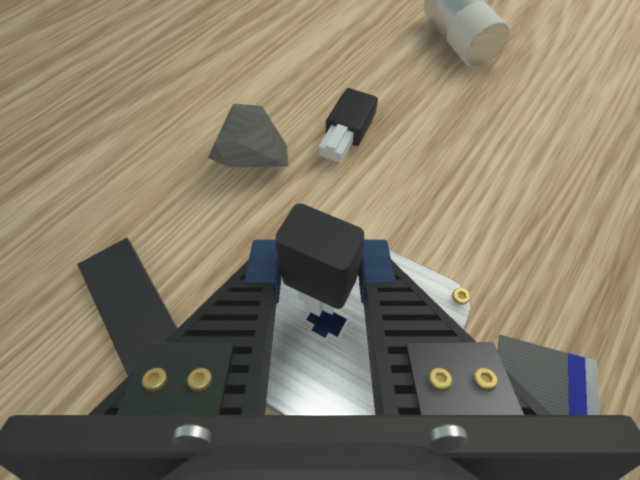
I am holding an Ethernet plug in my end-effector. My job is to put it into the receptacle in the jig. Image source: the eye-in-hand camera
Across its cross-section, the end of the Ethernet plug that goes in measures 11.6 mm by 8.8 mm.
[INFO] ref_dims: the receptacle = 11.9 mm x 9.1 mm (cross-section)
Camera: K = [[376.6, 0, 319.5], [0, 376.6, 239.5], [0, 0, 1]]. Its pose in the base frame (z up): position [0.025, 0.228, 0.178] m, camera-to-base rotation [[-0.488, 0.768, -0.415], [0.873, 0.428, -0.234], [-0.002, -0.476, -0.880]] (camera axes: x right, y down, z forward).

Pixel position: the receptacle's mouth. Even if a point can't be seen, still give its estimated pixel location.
x=326, y=319
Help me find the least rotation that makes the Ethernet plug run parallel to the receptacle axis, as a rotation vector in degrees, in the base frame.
[0, 0, 0]
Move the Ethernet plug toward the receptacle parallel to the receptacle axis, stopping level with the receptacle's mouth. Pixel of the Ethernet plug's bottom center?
x=320, y=308
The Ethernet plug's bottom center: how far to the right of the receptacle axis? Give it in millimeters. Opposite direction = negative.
-2.3
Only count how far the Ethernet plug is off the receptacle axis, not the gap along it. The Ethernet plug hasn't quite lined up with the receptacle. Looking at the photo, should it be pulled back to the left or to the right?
It should be pulled back to the right.
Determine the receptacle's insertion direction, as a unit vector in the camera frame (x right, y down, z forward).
[0.00, 0.48, 0.88]
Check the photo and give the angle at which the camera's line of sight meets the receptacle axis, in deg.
16.5
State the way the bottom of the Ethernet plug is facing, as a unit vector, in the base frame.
[0.00, 0.00, -1.00]
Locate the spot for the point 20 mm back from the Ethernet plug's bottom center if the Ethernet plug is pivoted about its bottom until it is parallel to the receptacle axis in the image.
x=319, y=272
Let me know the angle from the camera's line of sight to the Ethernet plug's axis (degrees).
19.9
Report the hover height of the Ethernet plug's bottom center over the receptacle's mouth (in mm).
10.6
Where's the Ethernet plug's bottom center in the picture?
x=319, y=297
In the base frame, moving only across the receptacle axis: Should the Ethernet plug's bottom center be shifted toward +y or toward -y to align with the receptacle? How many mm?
3.8 mm +y
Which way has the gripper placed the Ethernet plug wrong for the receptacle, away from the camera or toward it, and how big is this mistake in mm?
Away from the camera, 3.8 mm.
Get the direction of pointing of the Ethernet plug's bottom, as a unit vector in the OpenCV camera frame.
[0.00, 0.48, 0.88]
